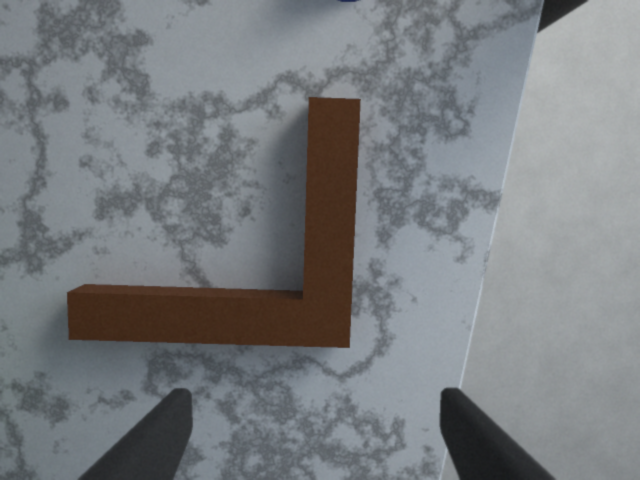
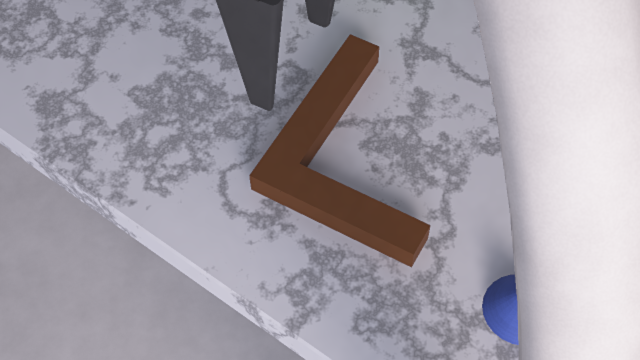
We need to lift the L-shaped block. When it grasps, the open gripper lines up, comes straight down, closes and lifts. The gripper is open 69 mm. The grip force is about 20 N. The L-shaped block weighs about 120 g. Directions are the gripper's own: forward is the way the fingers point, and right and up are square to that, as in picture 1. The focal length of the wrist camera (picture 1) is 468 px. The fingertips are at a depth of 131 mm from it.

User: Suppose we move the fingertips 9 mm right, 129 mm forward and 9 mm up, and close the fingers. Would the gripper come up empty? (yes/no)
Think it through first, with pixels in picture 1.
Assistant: Open fingertips: (270, 276) and (396, 276)
Their height above the table: 16 mm
Way in: clear.
The fingers overlap it by 4 mm from their tips.
Width at the pads: 26 mm
Once gripped, the pads press on it head-on.
Weight: about 120 g
Center of mass: (260, 269), 38 mm horizontally from the middle of where it's gripped
The pads can hold that.
Answer: no
